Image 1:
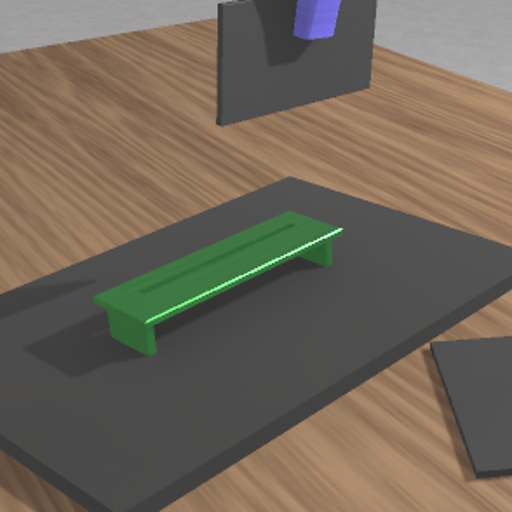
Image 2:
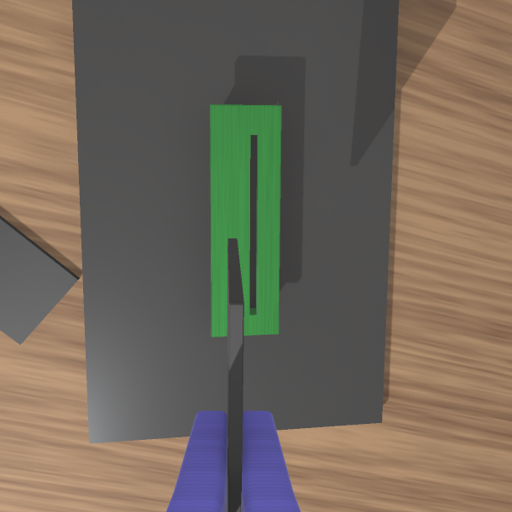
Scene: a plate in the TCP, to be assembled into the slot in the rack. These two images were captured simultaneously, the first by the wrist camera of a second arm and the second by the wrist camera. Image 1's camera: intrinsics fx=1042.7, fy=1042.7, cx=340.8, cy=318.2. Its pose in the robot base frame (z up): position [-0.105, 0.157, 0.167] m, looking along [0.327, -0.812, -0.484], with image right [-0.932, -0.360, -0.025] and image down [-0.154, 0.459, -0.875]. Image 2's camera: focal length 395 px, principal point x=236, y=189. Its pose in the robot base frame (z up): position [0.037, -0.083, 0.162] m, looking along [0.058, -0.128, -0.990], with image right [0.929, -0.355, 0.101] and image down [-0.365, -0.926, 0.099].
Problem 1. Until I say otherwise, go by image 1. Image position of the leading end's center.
x=298, y=105
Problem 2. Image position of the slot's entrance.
x=221, y=256
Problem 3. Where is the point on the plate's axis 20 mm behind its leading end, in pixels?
x=301, y=42
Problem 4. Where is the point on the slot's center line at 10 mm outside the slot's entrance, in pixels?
x=219, y=228
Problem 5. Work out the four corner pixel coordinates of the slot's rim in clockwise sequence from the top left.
x=138, y=291, x=290, y=223, x=295, y=225, x=144, y=294
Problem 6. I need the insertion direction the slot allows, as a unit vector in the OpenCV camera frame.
[0.03, 0.87, 0.48]
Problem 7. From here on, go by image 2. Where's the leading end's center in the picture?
x=231, y=365
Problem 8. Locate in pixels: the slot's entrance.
x=253, y=226
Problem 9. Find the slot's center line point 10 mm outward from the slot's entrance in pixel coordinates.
x=257, y=232
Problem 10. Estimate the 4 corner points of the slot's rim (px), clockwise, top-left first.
x=250, y=135, x=257, y=135, x=256, y=314, x=249, y=314
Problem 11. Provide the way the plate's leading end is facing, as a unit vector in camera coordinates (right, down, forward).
[-0.03, -0.16, 0.99]
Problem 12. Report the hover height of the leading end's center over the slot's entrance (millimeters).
46.7 mm
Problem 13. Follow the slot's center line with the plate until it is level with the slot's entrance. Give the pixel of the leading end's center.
x=220, y=297
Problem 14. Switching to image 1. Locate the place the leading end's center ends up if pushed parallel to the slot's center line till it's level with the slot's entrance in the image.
x=304, y=240
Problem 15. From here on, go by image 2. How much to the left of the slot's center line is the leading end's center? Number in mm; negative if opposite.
20.3
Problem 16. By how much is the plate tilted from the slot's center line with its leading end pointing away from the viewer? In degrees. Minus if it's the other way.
-2
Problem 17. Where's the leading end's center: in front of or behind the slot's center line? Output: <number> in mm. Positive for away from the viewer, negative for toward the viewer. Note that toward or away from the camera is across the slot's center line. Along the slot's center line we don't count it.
20.7
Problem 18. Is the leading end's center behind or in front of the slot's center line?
behind
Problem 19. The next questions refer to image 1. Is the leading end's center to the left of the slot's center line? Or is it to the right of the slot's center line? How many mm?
right, 27.7 mm
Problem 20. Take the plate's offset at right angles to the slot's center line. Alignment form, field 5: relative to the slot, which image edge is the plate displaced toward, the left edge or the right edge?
Right edge
